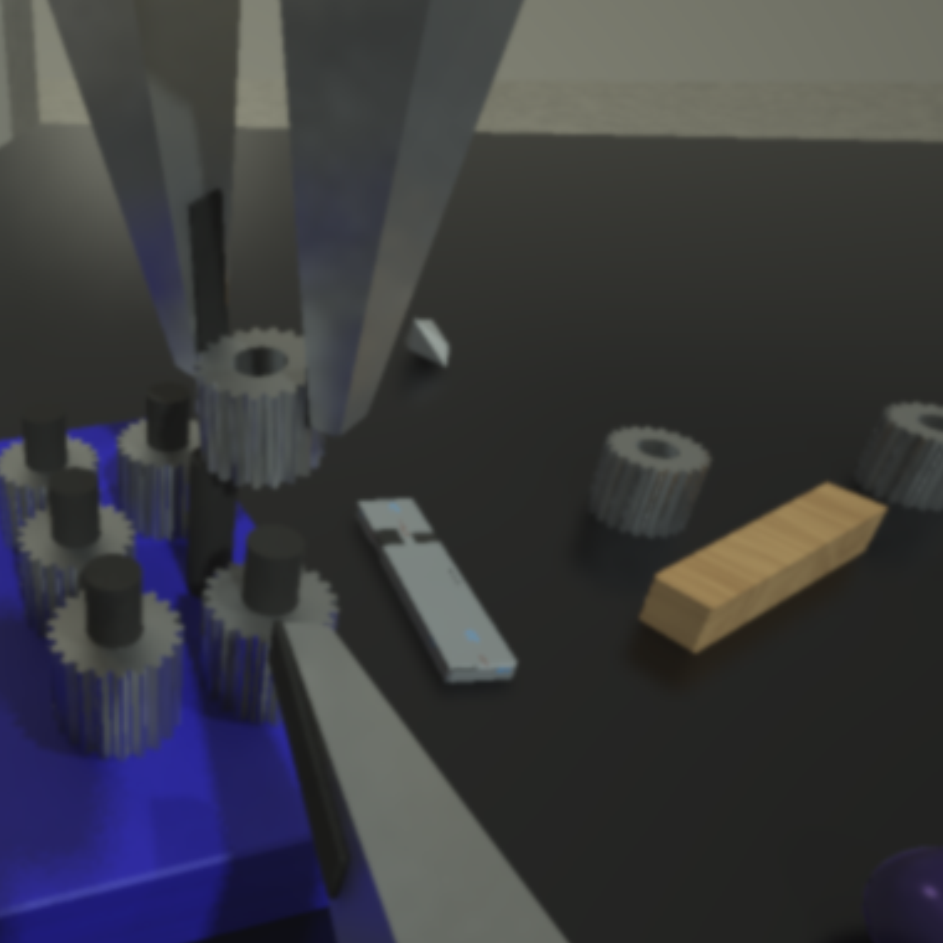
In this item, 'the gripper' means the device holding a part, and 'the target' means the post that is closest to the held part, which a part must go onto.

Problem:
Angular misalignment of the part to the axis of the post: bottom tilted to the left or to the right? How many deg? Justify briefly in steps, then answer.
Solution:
Bottom at (261, 449)
20 mm back along its center line: (259, 371)
If it were straight, that would be at (267, 365)
The difference has a component of 8.0 px to the left
At about 5.08 px/mm, that's 8.0 / 5.08 = 1.6 mm
Its top leans asin(1.6 / 20) = 5° that way, so its bottom points to the right
Final answer: 5° right
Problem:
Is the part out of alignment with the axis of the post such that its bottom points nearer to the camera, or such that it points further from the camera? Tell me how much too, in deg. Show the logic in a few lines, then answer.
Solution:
If it were straight, the part would be seen about 59° from end-on
It's seen about 52° from end-on
Its top leans 59 - 52 = 7° nearer to the camera, so its bottom points further from the camera
Final answer: 7° further
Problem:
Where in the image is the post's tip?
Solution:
(214, 456)
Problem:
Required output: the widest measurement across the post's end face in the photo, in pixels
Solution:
50
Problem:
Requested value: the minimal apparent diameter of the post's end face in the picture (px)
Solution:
26
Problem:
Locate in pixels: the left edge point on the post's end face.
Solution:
(189, 455)
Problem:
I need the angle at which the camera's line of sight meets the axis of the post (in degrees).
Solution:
58
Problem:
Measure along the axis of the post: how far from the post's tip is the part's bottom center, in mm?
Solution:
2.0 mm
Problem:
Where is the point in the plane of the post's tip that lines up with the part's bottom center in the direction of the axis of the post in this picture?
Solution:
(260, 457)
